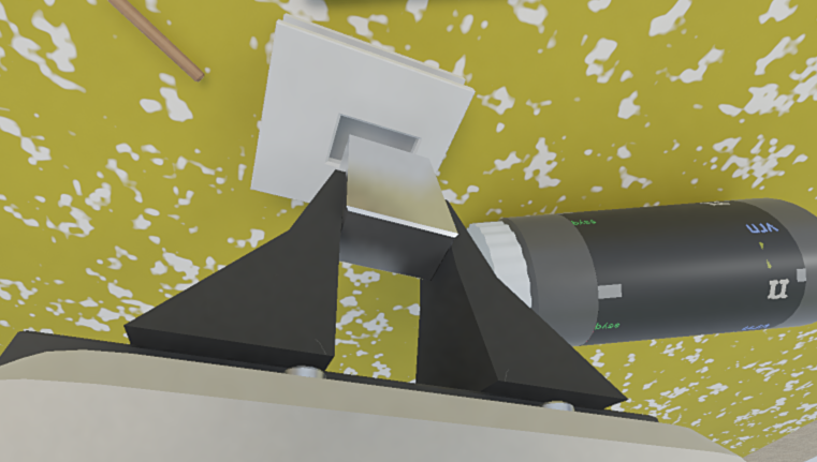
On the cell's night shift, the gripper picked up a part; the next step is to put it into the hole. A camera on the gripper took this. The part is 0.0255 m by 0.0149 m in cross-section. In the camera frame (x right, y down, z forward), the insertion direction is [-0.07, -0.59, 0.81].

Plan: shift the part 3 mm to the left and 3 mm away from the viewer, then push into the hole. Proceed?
Yes. It's already straight, so go ahead.
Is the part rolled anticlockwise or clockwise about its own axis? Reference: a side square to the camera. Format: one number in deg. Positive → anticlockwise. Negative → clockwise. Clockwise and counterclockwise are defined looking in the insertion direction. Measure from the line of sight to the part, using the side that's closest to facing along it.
-26
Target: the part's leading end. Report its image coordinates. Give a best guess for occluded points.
(382, 167)
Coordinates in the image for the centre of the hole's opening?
(373, 151)
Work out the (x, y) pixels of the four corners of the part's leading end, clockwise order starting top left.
(350, 136), (426, 158), (410, 194), (338, 175)
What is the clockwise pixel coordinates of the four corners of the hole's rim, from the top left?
(340, 116), (419, 139), (401, 182), (327, 162)
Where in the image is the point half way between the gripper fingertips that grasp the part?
(386, 198)
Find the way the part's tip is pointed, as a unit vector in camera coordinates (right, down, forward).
[-0.07, -0.56, 0.82]
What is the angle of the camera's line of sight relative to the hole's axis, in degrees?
26°
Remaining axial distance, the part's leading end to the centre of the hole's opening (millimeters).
18 mm
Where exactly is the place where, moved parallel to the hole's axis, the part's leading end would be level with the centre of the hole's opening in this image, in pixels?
(379, 142)
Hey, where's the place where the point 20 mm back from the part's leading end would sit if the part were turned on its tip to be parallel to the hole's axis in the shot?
(386, 202)
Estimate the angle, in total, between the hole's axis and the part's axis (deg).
2°
